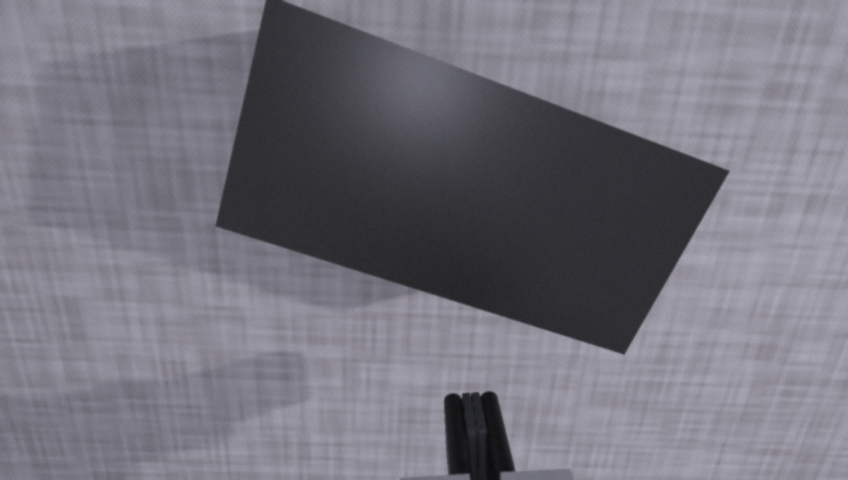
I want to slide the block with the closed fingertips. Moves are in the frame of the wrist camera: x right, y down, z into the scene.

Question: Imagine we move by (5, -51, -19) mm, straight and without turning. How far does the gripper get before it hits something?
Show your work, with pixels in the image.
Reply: Path of the gripper's tip: (471, 422) to (500, 244)
Height above the table: 51 mm to 51 mm
After 29 mm, a finger hits the block at (508, 297).
Answer: About 29 mm

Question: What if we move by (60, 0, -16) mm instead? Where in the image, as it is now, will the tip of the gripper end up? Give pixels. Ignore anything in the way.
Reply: (717, 446)

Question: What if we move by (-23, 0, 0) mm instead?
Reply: (389, 422)
